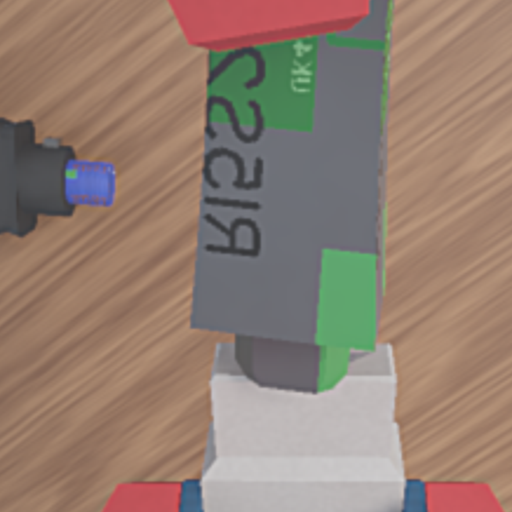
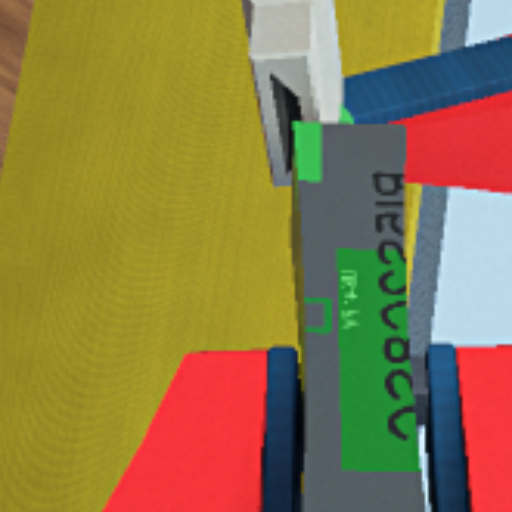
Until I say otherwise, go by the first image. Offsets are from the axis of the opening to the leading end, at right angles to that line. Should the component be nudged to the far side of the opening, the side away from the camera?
Yes
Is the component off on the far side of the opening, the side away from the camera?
No
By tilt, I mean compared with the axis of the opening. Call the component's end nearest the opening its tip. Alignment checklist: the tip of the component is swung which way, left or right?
left
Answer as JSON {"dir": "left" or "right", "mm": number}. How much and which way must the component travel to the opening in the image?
{"dir": "right", "mm": 1.4}
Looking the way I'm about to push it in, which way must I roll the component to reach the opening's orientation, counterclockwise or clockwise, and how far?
Counterclockwise, 8°.
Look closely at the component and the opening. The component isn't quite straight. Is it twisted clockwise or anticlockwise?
clockwise
